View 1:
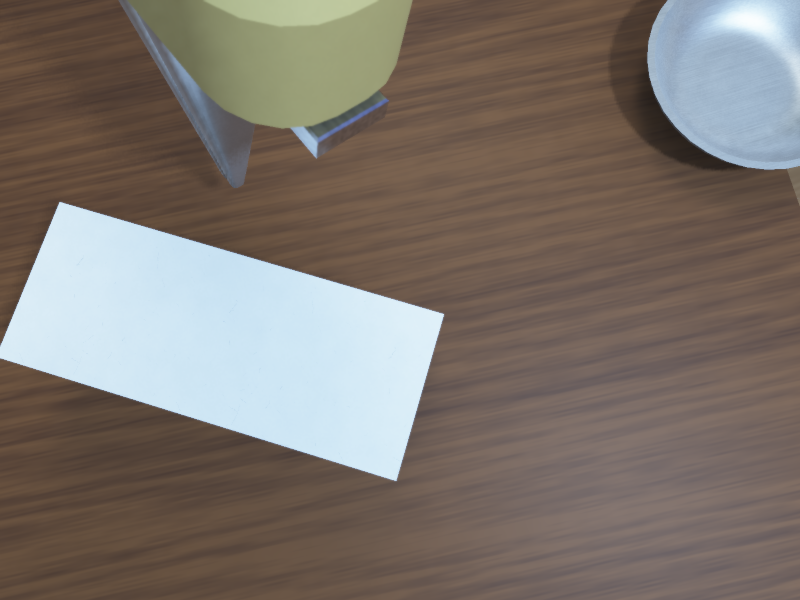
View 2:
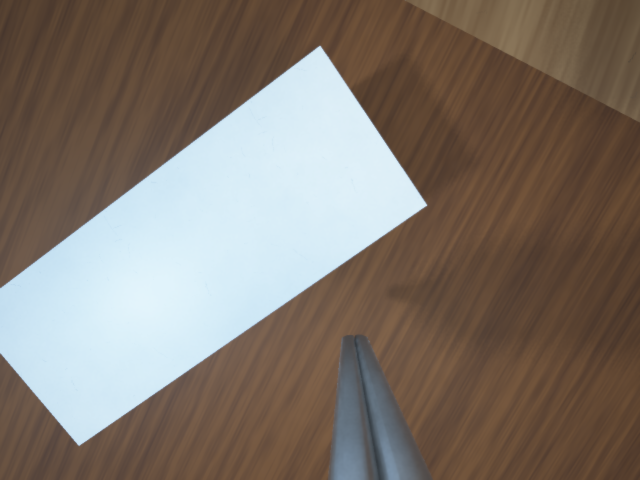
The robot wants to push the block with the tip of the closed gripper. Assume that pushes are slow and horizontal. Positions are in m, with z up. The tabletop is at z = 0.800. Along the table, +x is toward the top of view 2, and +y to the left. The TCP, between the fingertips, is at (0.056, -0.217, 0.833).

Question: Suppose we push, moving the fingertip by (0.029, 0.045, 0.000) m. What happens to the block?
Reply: It slides along with almost no turn.

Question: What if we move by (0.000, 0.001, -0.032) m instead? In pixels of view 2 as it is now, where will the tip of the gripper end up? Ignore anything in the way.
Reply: (346, 310)

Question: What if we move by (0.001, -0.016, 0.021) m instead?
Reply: (413, 367)
